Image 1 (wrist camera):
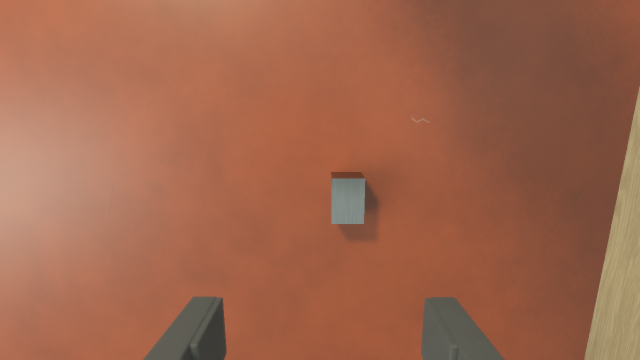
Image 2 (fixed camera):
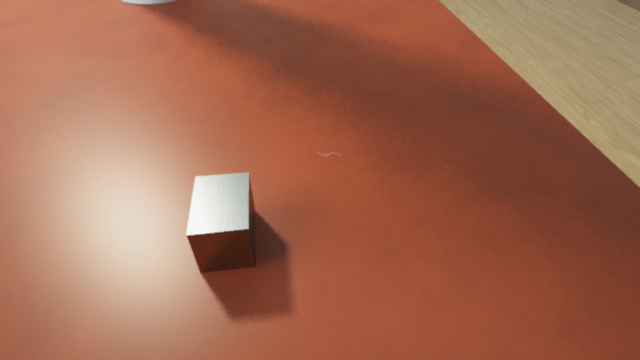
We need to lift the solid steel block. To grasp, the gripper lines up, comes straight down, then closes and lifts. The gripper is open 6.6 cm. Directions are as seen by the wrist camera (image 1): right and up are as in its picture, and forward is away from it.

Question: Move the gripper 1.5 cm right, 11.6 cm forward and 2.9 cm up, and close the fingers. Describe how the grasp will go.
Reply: The fingers miss it, and close on air.

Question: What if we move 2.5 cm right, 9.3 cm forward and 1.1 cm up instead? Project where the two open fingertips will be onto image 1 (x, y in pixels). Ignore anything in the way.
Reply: [308, 241] and [415, 241]
